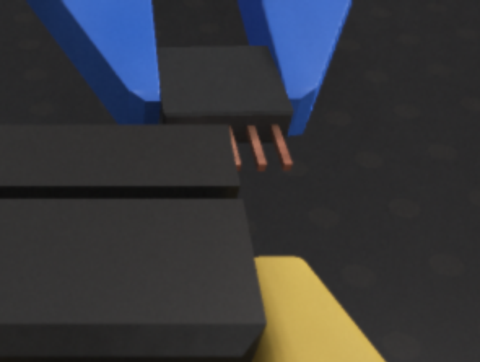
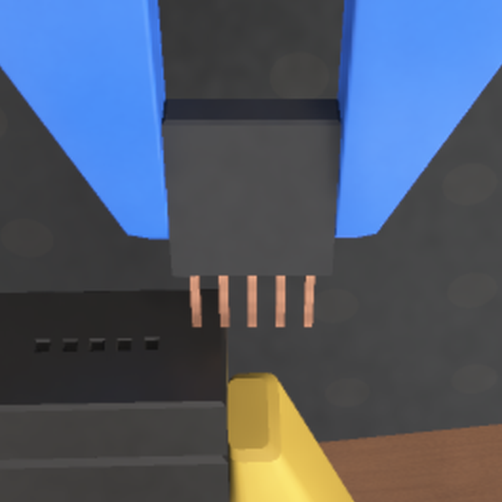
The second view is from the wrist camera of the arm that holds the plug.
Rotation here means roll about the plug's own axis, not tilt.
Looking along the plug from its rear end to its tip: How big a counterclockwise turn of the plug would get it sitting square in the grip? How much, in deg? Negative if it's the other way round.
0
